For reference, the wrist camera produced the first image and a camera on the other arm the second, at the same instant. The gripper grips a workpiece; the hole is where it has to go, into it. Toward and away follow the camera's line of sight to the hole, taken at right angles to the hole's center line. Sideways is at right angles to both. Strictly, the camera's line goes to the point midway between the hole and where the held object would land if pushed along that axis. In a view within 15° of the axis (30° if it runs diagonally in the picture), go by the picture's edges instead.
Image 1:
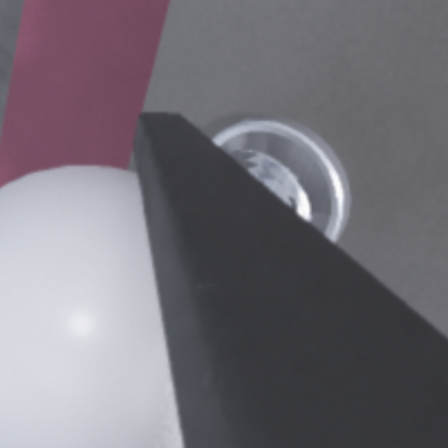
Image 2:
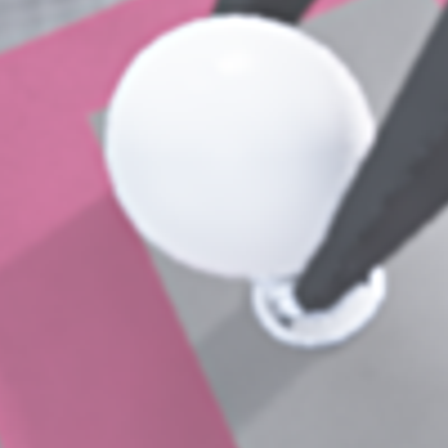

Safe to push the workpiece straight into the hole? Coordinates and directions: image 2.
Yes. It's lined up and straight, so guide it straight in.
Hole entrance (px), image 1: (265, 196)
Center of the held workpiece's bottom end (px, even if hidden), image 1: (253, 207)
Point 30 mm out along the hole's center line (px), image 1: (136, 282)
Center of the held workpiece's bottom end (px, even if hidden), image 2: (314, 276)
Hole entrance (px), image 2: (316, 285)
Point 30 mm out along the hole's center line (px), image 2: (263, 189)
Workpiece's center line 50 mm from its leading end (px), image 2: (217, 101)
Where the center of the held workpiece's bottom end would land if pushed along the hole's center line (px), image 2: (319, 286)
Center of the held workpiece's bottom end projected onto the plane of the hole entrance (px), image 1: (266, 199)
